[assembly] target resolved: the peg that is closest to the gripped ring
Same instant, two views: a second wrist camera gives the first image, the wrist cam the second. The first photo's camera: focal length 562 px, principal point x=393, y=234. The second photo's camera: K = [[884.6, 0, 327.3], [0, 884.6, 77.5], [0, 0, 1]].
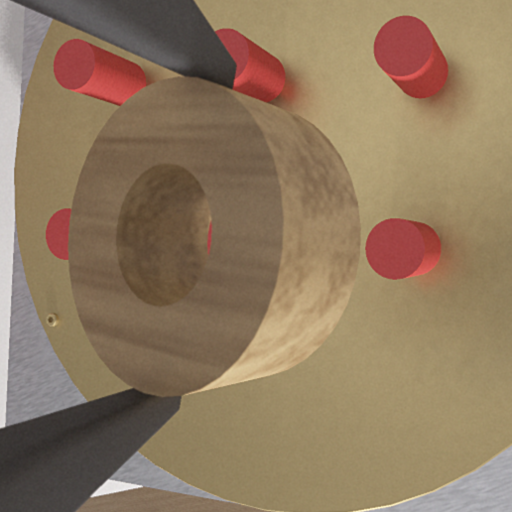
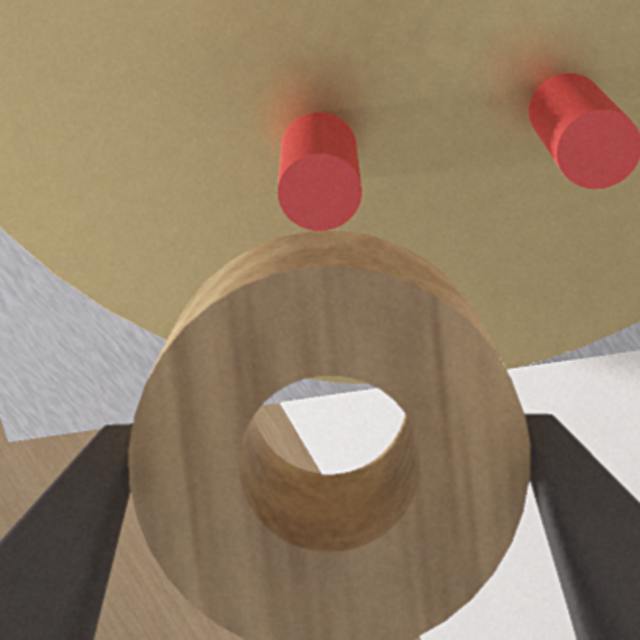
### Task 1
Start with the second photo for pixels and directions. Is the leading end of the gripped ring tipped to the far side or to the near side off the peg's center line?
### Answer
Far side
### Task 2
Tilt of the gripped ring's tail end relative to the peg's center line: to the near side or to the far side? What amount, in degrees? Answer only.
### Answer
Near side, 14°
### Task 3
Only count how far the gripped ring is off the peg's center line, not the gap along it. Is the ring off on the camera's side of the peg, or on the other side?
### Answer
the camera's side
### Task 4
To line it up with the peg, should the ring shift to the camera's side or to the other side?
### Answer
the other side
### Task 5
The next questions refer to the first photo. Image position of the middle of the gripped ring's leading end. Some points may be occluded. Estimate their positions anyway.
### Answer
x=249, y=240
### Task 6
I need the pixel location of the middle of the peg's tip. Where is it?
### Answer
x=394, y=248
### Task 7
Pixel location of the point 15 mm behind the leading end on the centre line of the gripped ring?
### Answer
x=178, y=235
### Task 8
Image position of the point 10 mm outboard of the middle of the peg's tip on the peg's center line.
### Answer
x=385, y=249
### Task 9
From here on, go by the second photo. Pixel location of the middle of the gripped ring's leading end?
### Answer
x=328, y=398
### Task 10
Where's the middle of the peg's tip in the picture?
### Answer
x=319, y=192
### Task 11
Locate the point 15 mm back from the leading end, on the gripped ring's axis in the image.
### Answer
x=329, y=451
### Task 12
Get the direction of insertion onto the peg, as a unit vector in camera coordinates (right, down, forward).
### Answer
[-0.01, -0.30, 0.95]
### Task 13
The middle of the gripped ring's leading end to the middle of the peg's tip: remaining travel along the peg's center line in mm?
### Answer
76.4 mm
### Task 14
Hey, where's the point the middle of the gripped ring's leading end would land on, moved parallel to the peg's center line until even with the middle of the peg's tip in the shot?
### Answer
x=323, y=171
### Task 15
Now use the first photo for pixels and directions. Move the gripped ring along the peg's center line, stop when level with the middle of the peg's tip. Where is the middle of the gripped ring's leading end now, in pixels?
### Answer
x=379, y=242
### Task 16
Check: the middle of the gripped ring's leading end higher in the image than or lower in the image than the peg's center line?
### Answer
Higher
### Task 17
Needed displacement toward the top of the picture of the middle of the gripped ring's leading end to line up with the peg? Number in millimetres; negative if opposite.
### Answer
-1.8
